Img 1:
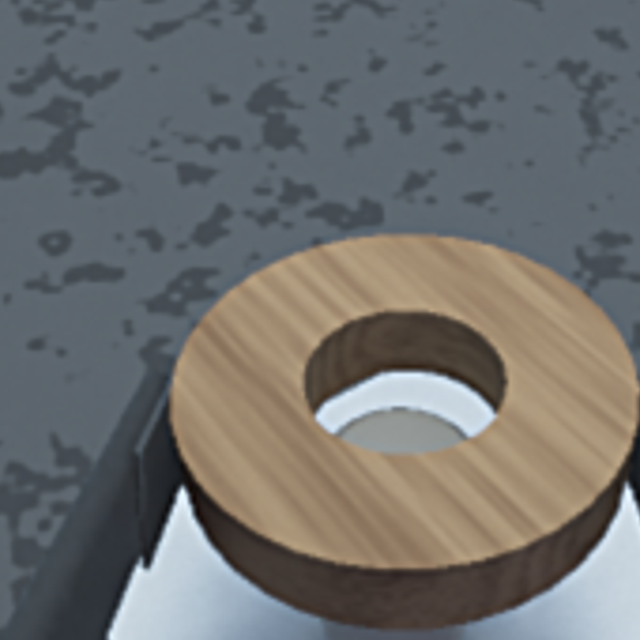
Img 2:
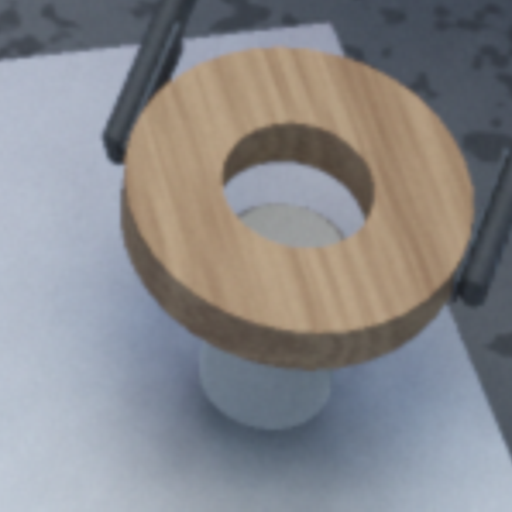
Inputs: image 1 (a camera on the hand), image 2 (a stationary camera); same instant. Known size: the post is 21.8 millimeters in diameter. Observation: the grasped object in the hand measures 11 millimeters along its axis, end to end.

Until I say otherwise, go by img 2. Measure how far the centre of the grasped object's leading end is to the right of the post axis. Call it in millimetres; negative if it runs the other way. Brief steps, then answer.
Leading end at (289, 224), post at (287, 246)
Gap along the axis ≈ 5.2 mm
Pushed straight on, it lands at (286, 245)
Its miss has a component of 1.4 px to the left
Scale that way ≈ 6.35 px/mm
Offset = 1.4 / 6.35 = 0.2 mm
Final answer: -0.2
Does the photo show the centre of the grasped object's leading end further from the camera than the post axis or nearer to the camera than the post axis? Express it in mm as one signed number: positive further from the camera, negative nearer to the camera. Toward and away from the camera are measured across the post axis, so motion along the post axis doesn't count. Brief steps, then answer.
Img 2: leading end at (289, 224), post at (287, 246)
Img 1: leading end at (405, 440), post at (402, 465)
Let g be the gap along the axis, d the offset away from img 2's camera, and s the offset to the right in img 2
s ≈ -0.2 mm
In img 2 it looks 3.6 mm out along the axis: 0.65 g + 0.76 d = 3.6
In img 1 it looks 3.0 mm out along the axis: 0.59 g - 0.78 d - 0.2 s = 3.0
Solving: g = 5.3 mm, d = 0.2 mm
Final answer: 0.2
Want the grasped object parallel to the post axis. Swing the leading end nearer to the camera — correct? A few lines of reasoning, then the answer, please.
If it were straight, the grasped object would be seen about 41° from end-on
It's seen about 36° from end-on
Its tail end leans 41 - 36 = 5° nearer to the camera, so its leading end points further from the camera
Final answer: yes
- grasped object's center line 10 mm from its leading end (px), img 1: (405, 382)
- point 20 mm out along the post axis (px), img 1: (407, 360)
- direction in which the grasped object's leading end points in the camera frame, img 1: [0.00, 0.77, 0.63]
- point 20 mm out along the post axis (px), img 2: (302, 163)
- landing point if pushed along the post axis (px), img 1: (404, 466)
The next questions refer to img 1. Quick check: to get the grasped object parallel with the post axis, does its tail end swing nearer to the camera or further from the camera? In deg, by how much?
nearer, 5°
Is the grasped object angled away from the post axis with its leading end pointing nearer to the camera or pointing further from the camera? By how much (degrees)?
nearer, 5°
